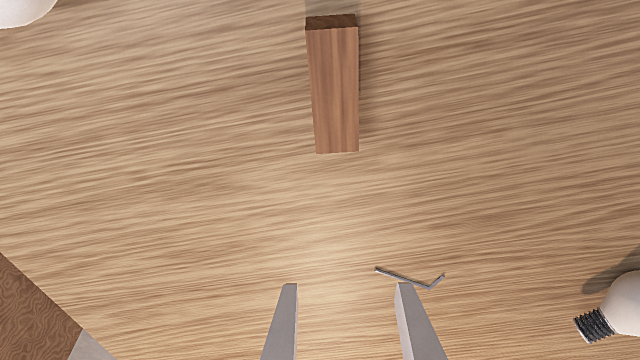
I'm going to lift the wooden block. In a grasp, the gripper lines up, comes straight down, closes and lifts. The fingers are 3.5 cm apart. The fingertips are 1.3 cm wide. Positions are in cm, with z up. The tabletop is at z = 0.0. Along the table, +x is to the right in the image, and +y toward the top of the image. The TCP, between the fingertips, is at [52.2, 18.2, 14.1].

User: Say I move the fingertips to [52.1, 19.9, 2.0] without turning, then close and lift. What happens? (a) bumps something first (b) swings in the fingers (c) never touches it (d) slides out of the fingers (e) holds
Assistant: e

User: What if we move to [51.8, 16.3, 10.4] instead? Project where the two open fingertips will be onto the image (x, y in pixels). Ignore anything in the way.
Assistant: [294, 249] and [370, 248]

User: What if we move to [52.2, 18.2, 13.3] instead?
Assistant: [298, 273] and [392, 272]

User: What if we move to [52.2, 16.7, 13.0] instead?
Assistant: [300, 291] and [386, 290]

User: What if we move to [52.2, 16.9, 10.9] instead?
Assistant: [301, 247] and [380, 246]
